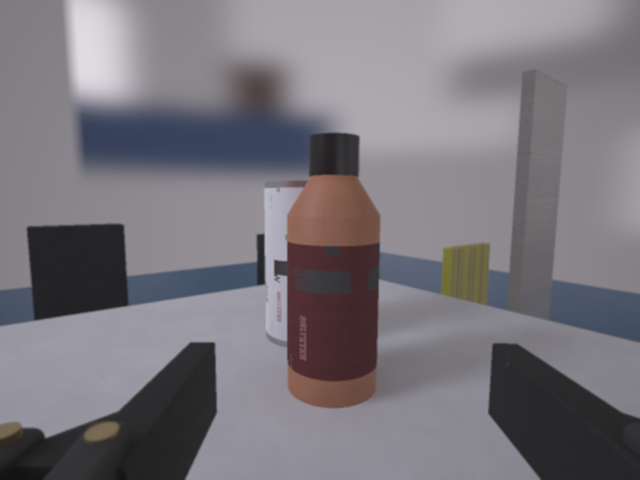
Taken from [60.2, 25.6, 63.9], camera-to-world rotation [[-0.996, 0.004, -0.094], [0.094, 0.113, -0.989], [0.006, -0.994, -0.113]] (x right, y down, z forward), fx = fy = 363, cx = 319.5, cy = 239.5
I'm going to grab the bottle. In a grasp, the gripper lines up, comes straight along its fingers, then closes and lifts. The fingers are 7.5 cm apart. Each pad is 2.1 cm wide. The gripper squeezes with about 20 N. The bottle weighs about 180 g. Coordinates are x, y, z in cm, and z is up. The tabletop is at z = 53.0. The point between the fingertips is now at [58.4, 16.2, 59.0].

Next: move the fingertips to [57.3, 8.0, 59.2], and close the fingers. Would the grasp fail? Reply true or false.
true

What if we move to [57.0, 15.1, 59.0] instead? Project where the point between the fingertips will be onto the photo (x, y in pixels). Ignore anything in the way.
[390, 359]

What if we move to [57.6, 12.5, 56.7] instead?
[354, 388]

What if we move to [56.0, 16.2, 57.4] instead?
[435, 432]

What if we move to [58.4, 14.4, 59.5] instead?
[343, 339]

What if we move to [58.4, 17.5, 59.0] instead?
[363, 406]

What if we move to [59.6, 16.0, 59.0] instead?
[308, 376]
